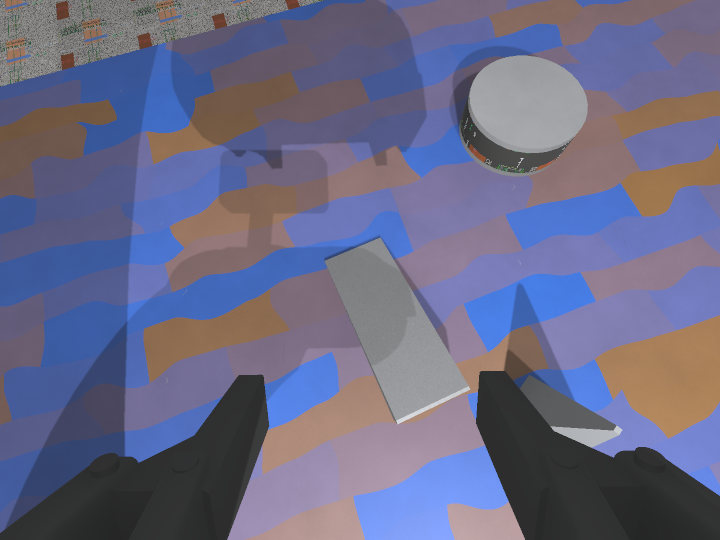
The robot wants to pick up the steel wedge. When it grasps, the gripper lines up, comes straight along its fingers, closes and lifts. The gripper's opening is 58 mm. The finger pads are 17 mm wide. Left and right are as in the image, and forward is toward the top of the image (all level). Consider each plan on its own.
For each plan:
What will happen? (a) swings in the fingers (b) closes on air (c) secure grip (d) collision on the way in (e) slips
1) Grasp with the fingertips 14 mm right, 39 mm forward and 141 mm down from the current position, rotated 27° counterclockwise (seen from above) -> c
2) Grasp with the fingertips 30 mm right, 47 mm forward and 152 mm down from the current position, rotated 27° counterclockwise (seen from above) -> d
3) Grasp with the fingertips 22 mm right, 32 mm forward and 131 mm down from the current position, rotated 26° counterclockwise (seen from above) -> c
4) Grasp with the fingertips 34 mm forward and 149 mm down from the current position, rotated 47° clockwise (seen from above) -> d
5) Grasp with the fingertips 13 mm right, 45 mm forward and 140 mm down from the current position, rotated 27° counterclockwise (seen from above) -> c
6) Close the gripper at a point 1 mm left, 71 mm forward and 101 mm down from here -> b
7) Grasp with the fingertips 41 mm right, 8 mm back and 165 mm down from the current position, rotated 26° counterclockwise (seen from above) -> d
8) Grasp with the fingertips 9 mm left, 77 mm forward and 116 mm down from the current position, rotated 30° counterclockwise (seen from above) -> b
